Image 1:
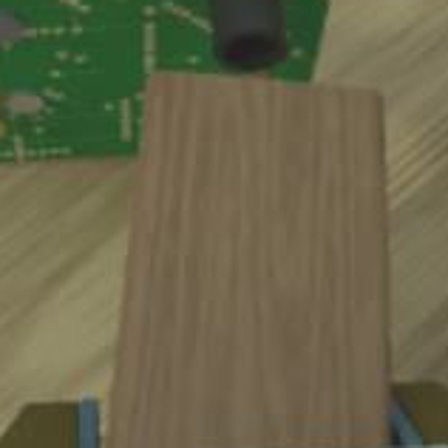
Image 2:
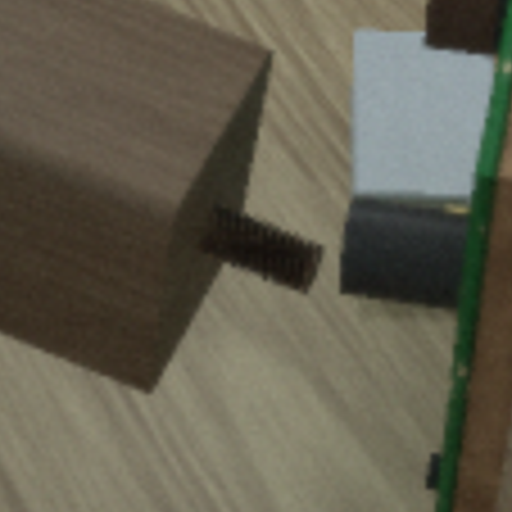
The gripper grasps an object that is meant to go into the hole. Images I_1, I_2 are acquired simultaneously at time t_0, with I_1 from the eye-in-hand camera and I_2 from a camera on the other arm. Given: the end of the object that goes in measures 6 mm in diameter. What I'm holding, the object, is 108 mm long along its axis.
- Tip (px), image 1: (259, 85)
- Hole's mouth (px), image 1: (251, 52)
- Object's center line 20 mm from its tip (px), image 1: (255, 203)
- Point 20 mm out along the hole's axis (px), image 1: (265, 185)
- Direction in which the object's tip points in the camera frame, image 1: [0.13, -0.89, 0.45]
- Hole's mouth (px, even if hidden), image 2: (347, 245)
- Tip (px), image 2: (315, 271)
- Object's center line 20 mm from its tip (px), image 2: (142, 200)
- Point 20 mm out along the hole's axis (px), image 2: (163, 218)
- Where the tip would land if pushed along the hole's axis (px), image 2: (345, 275)
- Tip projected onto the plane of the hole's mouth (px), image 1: (257, 64)
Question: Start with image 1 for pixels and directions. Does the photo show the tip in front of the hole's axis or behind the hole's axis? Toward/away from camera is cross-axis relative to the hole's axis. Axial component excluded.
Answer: Behind
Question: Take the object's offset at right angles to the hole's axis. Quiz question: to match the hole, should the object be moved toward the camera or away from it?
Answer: Toward it
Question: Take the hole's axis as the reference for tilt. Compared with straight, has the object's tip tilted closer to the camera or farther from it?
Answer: Farther from the camera.
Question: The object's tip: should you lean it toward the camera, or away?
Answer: toward
